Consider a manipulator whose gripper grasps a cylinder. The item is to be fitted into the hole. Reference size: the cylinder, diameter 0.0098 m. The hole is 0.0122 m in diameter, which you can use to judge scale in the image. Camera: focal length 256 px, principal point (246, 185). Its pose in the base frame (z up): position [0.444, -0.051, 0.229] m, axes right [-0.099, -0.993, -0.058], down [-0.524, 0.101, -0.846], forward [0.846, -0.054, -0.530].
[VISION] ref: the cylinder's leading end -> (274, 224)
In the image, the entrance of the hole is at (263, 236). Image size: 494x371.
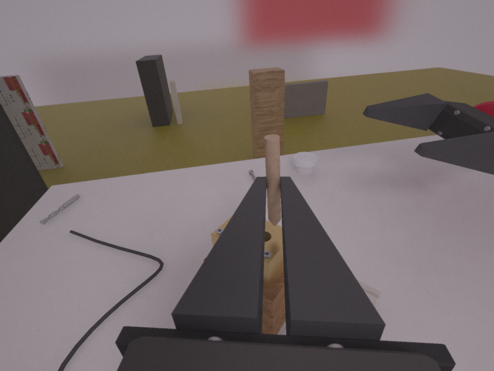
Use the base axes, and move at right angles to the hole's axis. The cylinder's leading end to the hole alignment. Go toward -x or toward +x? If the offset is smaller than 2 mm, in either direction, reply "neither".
neither

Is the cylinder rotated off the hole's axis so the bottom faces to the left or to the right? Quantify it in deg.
1 deg right

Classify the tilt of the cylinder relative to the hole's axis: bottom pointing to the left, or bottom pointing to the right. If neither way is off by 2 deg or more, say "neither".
neither

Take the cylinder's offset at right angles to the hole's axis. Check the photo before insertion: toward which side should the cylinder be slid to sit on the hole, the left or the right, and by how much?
The left, 8.9 mm

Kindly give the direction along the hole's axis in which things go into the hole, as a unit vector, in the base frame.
[0.00, 0.00, -1.00]

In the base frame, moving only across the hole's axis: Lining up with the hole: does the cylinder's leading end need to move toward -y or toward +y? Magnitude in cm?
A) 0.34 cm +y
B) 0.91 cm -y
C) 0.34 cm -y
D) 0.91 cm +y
D

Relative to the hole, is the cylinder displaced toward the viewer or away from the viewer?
Away from the viewer

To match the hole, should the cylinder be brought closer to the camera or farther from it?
Closer

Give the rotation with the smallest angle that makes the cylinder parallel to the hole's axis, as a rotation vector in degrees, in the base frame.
[2, 0, 0]

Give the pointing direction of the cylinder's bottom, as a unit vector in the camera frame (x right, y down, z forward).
[0.08, 0.84, 0.54]

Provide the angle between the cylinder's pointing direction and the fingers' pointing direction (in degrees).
87

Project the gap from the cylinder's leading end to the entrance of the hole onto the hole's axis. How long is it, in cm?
1.09 cm

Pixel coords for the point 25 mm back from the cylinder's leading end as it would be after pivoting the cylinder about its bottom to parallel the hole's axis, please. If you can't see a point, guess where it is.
(274, 198)

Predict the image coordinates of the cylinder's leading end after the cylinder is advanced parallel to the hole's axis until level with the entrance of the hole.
(274, 234)
